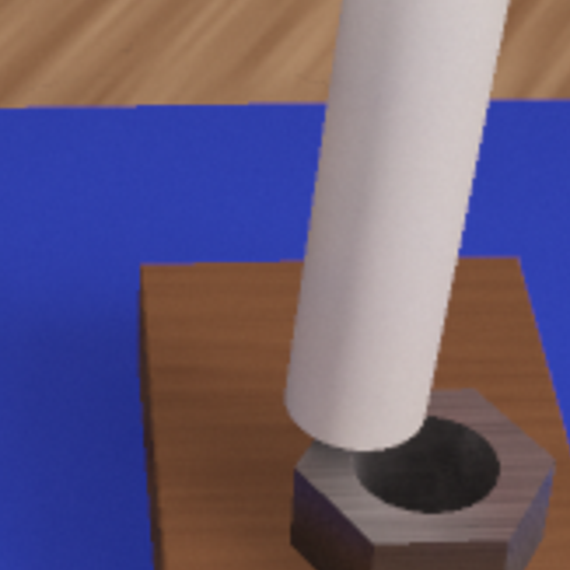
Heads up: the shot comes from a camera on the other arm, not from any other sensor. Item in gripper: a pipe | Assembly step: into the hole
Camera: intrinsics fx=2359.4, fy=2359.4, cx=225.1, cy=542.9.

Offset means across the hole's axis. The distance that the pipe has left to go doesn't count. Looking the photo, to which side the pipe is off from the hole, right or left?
Left
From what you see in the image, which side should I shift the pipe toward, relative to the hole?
The right
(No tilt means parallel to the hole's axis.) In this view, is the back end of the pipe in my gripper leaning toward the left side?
No
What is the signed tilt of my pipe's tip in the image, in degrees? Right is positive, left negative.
-4°
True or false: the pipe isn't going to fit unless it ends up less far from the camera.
True
